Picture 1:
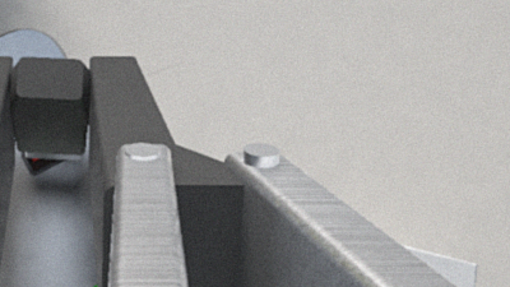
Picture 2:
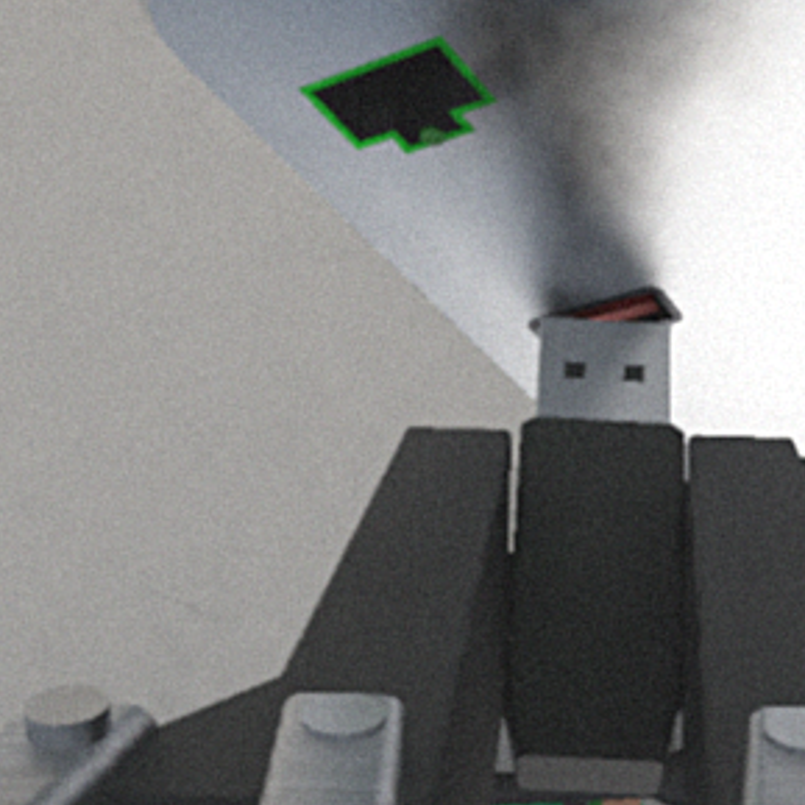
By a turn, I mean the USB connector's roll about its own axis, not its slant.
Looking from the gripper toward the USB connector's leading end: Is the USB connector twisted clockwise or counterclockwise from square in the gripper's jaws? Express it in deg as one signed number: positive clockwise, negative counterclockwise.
3
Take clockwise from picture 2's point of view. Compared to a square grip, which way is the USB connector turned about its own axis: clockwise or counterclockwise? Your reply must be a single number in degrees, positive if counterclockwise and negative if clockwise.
-3
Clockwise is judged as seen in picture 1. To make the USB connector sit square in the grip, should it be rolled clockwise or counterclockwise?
Counterclockwise
